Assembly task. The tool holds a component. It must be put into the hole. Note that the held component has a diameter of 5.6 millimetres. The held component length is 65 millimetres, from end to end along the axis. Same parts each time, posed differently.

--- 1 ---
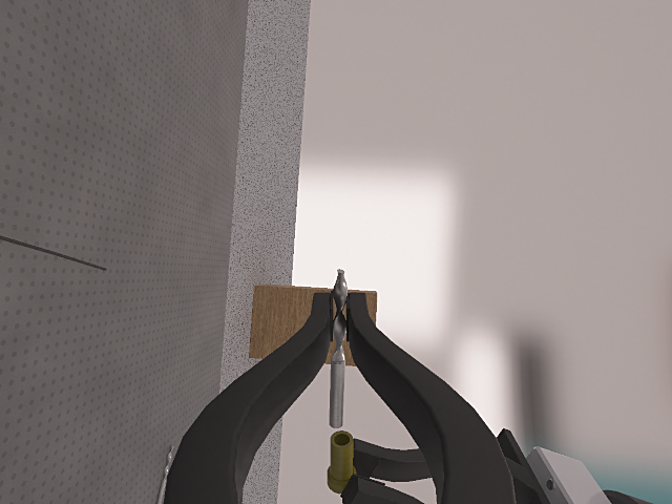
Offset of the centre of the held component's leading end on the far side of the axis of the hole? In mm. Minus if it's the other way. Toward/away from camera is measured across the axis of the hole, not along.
-2.3
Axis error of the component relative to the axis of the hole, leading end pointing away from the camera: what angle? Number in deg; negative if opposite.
-5
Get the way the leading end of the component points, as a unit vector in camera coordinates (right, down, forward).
[-0.03, 0.97, 0.25]

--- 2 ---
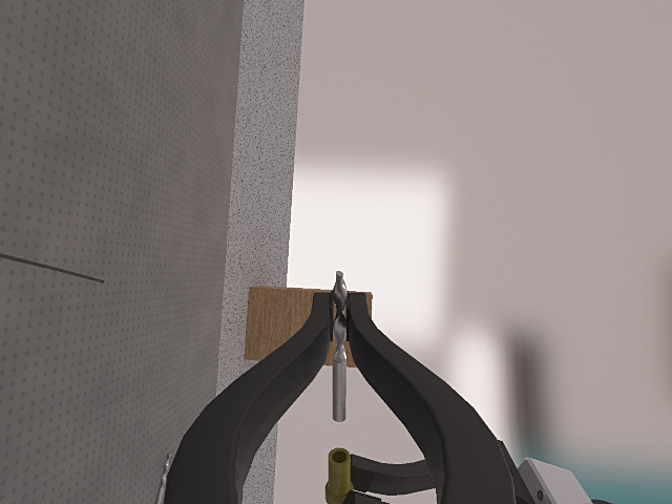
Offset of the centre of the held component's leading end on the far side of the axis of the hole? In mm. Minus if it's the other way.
0.0
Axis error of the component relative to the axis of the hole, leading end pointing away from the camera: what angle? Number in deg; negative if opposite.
0
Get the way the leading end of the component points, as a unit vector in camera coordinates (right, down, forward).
[0.00, 0.94, 0.33]
